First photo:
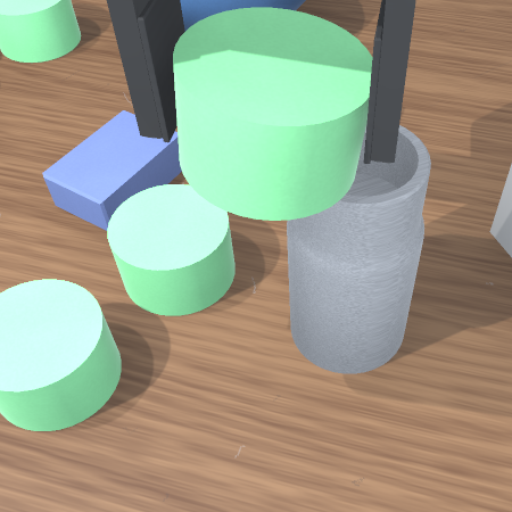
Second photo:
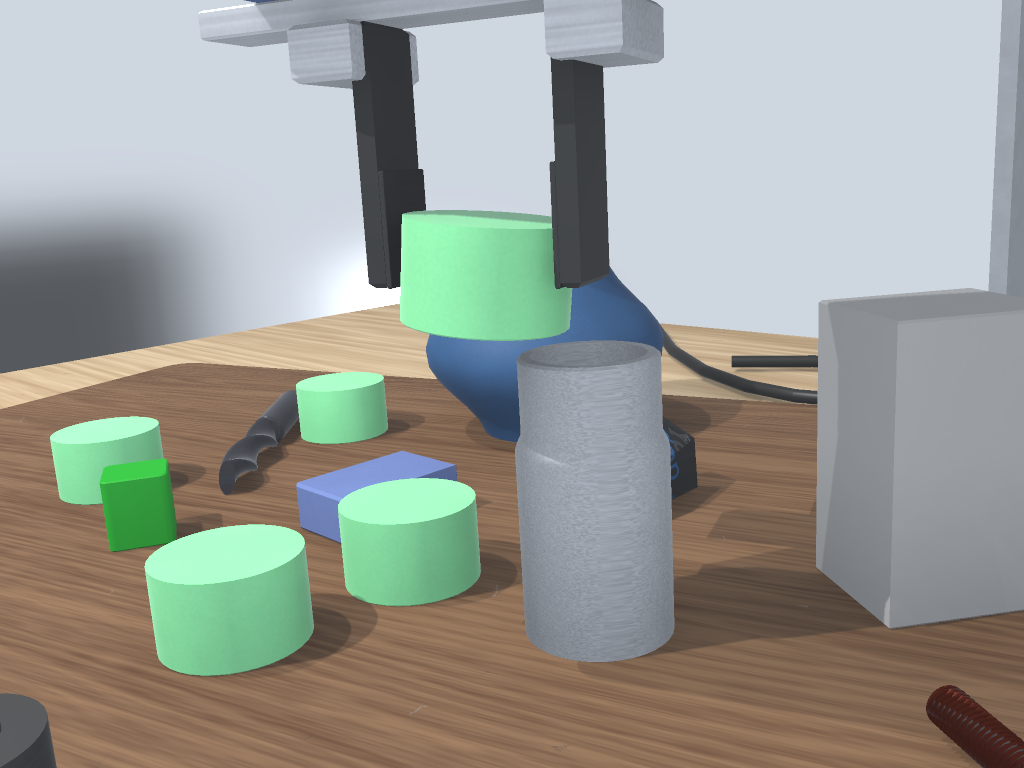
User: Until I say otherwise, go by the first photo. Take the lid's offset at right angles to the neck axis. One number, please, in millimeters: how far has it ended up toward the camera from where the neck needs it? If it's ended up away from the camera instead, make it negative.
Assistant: +11.3 mm

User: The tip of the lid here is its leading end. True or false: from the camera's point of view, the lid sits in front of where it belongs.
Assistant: True

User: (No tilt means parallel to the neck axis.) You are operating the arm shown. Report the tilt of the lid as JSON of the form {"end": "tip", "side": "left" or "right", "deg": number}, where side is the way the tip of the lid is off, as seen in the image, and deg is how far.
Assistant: {"end": "tip", "side": "left", "deg": 6.4}

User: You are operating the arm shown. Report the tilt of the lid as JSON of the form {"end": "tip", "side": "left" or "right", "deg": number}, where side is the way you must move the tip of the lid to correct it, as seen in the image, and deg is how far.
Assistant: {"end": "tip", "side": "right", "deg": 6.4}

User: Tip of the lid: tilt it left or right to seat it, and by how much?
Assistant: Right by 6.4°

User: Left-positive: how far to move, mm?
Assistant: -19.3 mm

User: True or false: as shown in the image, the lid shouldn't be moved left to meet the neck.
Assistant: True

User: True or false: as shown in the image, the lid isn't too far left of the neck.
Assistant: False
